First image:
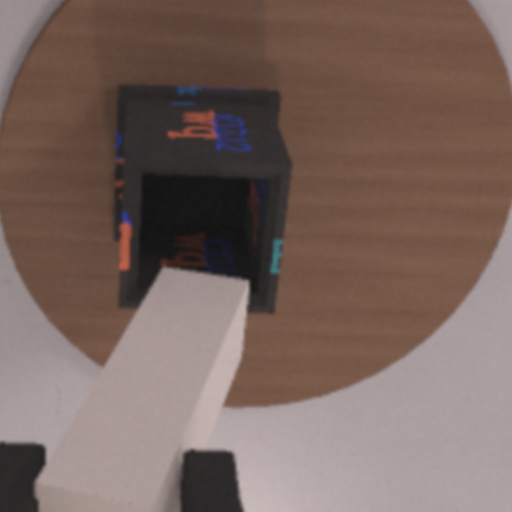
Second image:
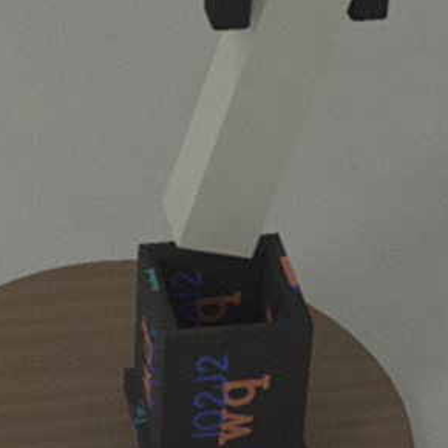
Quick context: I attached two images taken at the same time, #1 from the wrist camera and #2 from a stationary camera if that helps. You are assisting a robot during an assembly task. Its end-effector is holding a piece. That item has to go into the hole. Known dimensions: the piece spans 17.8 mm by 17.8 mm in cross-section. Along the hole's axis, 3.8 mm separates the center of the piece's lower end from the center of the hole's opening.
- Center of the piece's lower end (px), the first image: [203, 312]
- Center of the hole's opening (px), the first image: [202, 238]
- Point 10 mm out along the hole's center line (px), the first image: [204, 259]
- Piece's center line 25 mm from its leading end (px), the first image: [173, 373]
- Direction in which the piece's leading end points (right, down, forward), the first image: [0.28, -0.49, 0.82]
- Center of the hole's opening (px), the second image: [223, 282]
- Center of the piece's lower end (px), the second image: [206, 229]
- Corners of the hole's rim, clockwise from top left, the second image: [157, 252], [266, 243], [293, 314], [178, 324]
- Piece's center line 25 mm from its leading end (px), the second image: [239, 138]
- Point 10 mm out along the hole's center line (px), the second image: [225, 246]
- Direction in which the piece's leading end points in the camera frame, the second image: [-0.26, 0.86, 0.44]
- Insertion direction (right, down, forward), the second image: [0.00, 0.86, 0.52]
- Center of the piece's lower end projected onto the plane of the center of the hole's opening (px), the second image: [205, 242]
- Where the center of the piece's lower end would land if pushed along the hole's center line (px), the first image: [202, 304]

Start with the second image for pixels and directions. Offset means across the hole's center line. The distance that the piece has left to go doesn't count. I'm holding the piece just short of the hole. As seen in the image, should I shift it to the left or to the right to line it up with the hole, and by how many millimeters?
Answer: To the right, 5 mm

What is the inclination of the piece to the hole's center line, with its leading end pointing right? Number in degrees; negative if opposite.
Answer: -14.6

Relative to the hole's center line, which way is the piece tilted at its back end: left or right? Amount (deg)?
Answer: 14.6 degrees right

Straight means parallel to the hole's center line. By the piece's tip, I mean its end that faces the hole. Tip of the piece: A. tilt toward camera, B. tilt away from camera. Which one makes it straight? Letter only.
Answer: B

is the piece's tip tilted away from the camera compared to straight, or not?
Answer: no

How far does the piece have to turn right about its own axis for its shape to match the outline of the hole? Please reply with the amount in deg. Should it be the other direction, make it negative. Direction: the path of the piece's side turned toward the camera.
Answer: 0.0

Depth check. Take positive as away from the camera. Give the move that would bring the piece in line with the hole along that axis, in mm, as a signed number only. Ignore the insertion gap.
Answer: -14

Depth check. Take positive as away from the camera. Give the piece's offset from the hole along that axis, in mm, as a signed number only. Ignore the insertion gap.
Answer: +14

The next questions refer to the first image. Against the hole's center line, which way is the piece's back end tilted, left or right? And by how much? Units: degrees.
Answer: 15.6 degrees left

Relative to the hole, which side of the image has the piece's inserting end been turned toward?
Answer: Right

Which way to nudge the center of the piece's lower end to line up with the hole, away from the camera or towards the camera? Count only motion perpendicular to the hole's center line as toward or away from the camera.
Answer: Towards

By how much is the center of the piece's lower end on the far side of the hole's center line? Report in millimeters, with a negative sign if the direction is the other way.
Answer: 15
